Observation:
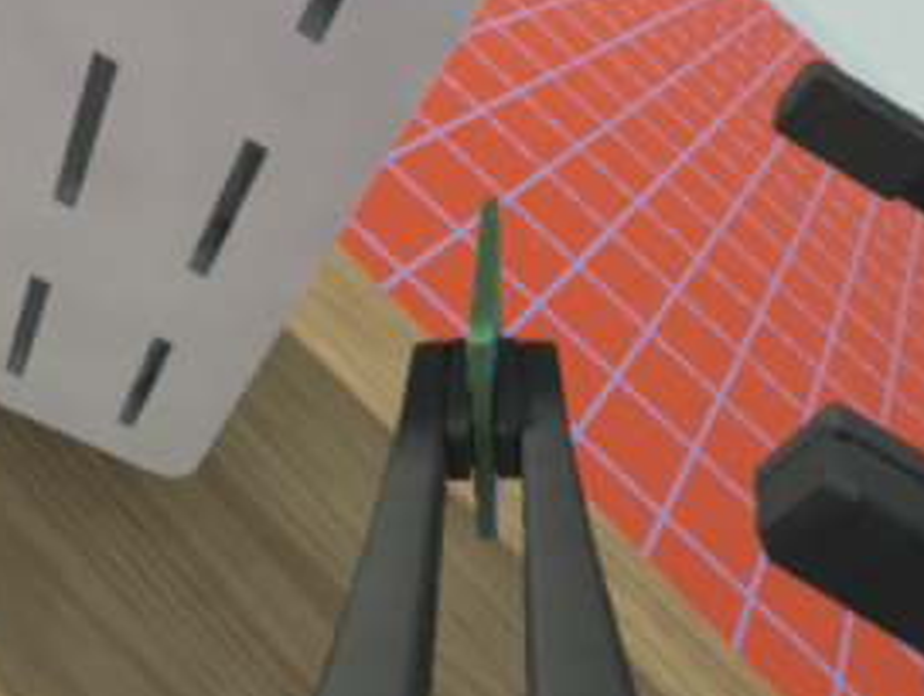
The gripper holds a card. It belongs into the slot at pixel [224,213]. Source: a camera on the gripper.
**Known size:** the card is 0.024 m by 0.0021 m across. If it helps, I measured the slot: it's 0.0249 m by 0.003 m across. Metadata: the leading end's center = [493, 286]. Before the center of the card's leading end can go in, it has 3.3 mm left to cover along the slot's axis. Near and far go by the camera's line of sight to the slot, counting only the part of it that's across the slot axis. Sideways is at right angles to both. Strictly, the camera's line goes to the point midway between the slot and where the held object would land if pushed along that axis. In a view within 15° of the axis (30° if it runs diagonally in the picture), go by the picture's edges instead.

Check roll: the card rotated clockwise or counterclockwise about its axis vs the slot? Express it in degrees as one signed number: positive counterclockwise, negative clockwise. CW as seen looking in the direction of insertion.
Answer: +34

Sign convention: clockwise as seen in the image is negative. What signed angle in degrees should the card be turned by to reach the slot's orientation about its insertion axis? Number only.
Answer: -34

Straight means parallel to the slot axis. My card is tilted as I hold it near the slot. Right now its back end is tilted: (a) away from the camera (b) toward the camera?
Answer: b

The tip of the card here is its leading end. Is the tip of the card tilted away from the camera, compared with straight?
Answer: Yes

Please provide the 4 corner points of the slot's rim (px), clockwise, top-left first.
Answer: [246, 137], [268, 150], [206, 279], [185, 268]

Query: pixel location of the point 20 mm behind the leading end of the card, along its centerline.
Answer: [487, 377]

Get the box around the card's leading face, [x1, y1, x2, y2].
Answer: [482, 197, 503, 364]

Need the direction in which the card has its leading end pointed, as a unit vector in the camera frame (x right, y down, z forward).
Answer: [0.03, -0.54, 0.84]

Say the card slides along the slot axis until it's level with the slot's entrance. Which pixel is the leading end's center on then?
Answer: [497, 270]

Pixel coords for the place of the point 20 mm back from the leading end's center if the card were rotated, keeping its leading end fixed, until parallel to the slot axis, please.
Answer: [467, 400]
